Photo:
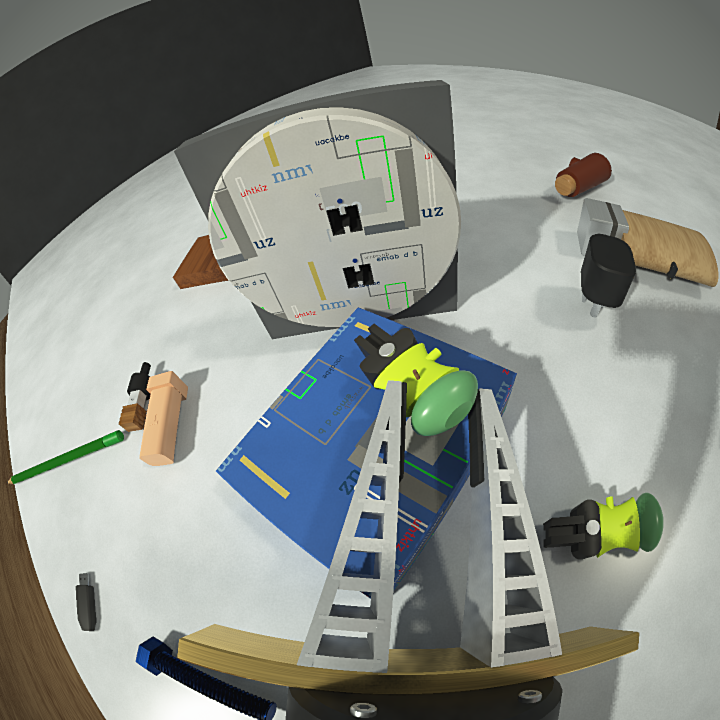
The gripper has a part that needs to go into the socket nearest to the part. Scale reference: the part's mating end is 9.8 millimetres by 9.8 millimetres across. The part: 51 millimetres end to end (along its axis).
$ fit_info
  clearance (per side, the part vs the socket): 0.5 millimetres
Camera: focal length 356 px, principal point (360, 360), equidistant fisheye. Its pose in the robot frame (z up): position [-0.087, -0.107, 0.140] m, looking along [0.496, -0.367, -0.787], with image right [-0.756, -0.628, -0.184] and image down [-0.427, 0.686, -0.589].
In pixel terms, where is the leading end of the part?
(369, 340)
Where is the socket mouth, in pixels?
(358, 276)
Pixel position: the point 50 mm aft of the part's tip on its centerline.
(457, 413)
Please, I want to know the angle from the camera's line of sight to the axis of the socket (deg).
39.3°
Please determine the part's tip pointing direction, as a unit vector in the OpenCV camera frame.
[-0.47, -0.45, 0.76]
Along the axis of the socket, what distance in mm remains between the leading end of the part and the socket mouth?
31 mm
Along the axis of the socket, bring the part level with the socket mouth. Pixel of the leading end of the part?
(365, 286)
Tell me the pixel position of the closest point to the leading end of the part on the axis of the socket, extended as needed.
(362, 330)
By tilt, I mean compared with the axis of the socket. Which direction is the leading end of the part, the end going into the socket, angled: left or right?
left
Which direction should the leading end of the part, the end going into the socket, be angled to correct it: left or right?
right
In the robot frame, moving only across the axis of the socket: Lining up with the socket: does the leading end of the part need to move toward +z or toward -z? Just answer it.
+z
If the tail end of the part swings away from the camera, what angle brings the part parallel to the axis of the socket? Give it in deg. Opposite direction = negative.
+20.1
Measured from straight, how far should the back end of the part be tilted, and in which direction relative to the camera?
20.1°, away from the camera
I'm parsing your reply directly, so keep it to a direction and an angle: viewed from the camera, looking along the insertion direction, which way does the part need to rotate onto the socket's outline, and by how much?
clockwise 13.0°
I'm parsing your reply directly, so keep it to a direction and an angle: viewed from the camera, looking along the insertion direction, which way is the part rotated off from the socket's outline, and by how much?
counterclockwise 13.0°
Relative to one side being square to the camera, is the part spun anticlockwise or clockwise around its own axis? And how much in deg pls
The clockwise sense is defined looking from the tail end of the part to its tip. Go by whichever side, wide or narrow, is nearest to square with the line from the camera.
clockwise, 14.2°
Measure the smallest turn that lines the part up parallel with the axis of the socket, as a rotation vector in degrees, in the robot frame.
[-11, -10, -30]
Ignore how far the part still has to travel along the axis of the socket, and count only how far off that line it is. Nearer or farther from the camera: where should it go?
nearer
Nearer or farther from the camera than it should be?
farther
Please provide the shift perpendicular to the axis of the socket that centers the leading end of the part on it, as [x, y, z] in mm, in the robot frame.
[1.2, 1.1, 6.1]
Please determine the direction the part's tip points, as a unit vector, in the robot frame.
[0.93, -0.29, -0.24]
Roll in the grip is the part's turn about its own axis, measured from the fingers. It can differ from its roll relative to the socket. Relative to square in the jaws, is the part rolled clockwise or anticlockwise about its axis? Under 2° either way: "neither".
anticlockwise
